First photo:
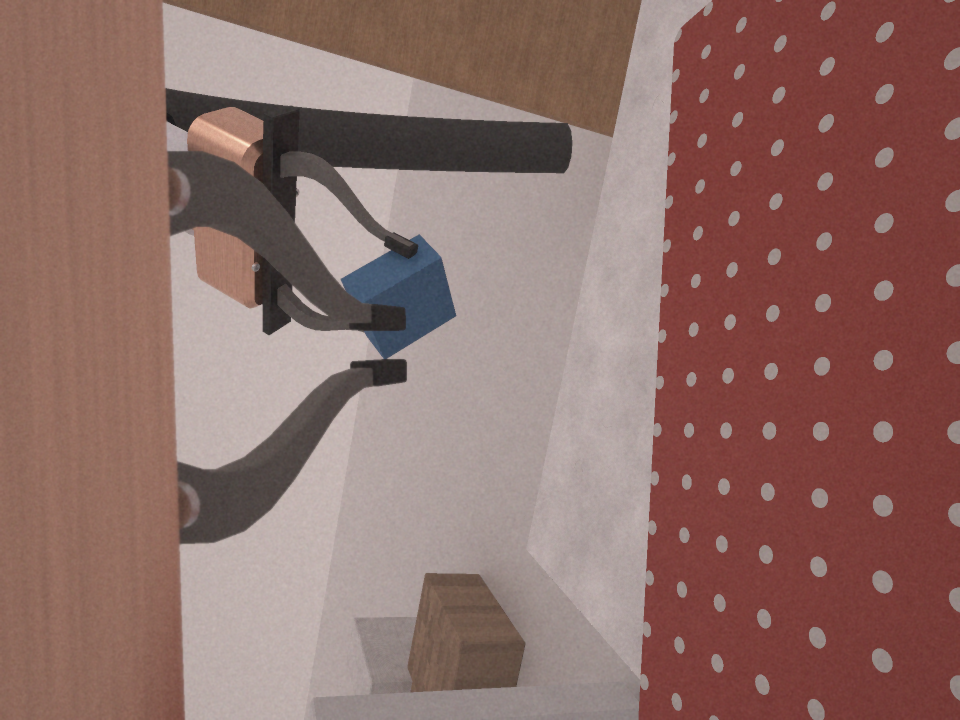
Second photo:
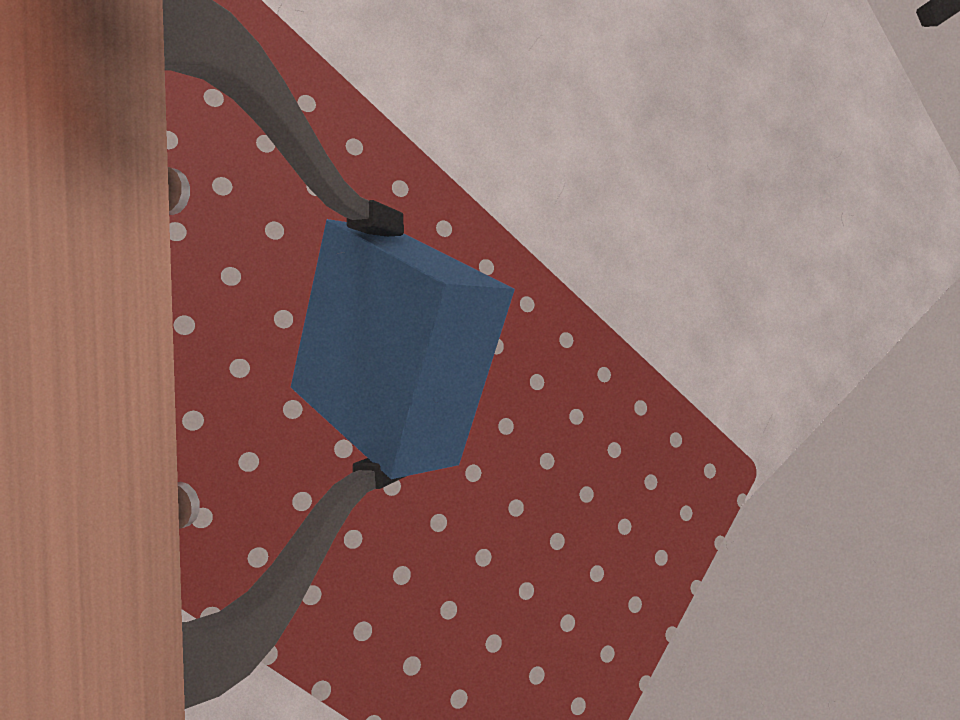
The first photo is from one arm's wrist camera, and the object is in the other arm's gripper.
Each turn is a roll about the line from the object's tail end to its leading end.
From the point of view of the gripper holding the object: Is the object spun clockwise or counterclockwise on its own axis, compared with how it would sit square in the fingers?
Clockwise
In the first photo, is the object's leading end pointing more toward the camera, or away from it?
Toward
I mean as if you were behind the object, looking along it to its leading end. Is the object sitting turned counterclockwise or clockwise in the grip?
Clockwise
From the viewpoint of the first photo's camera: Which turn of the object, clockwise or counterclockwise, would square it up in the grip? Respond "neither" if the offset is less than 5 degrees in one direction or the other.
Clockwise
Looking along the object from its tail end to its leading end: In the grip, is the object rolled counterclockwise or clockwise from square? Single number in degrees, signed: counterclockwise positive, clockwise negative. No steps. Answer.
-24.4
